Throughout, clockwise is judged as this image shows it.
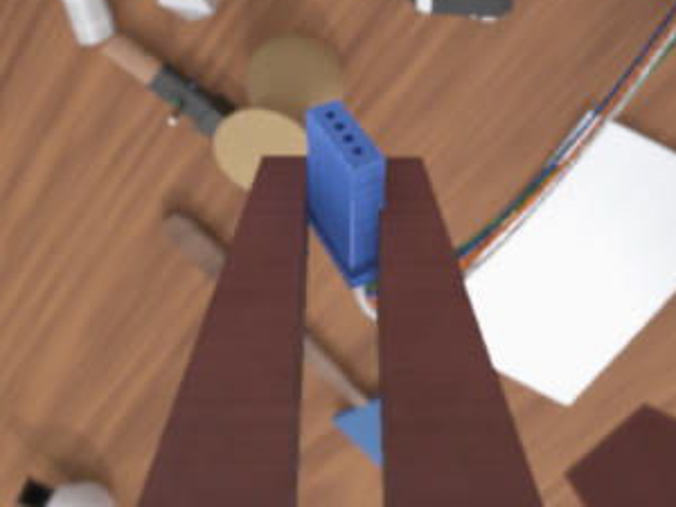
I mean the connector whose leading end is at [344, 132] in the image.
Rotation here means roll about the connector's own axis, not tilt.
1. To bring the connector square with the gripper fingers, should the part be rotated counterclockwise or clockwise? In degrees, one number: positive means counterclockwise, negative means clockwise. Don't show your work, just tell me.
-28

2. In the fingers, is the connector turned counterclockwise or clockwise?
Counterclockwise
